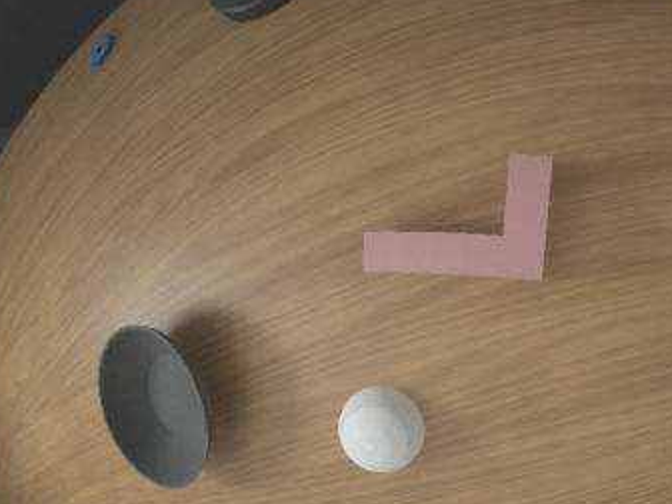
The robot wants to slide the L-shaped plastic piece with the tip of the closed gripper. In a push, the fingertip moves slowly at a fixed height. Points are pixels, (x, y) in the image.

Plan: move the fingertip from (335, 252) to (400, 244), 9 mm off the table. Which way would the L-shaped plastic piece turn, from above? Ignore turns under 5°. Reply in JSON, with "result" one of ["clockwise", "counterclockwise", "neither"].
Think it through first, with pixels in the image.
In the image, it goes mostly right.
The center of mass is at (477, 236).
The push's line passes through the center of mass.
Pushing right, through the center of mass, slides it with almost no turn.
Answer: {"result": "neither"}
